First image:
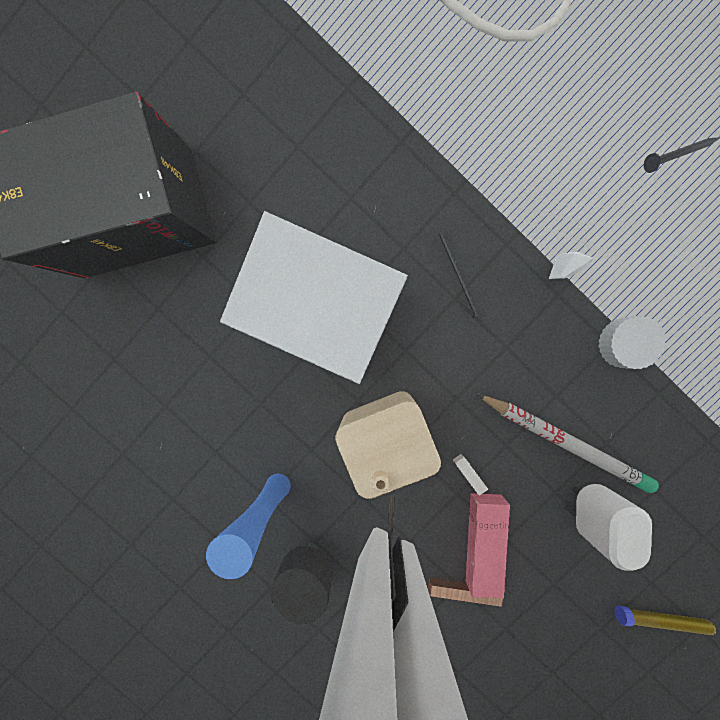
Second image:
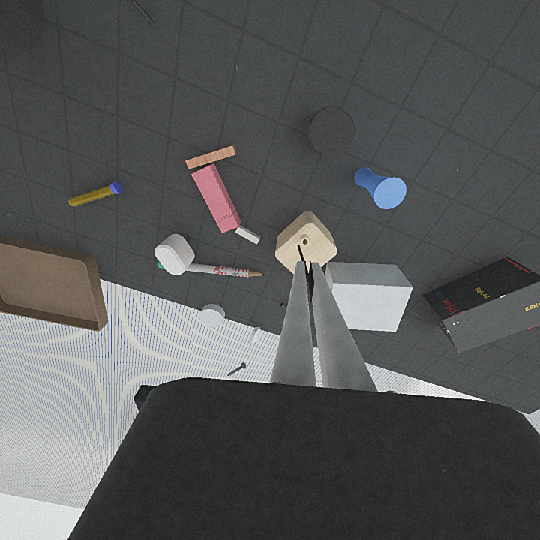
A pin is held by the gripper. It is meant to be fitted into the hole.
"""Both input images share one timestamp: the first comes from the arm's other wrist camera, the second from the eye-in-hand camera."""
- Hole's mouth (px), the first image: [380, 484]
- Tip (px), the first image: [392, 494]
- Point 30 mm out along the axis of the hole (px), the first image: [382, 514]
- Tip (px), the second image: [298, 244]
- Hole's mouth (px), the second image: [305, 241]
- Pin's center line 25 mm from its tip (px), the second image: [301, 256]
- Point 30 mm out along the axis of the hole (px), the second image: [306, 256]
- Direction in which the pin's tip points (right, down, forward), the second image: [-0.04, -0.52, 0.85]
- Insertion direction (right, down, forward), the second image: [0.06, -0.52, 0.85]
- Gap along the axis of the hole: 5.9 mm
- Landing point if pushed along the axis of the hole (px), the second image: [298, 241]
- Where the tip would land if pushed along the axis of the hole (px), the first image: [392, 489]
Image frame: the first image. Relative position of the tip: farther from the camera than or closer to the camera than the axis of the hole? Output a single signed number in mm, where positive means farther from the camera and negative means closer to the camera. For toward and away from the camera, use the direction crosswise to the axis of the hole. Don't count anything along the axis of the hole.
3.1
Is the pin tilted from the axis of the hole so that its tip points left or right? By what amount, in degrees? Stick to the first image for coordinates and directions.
5° right
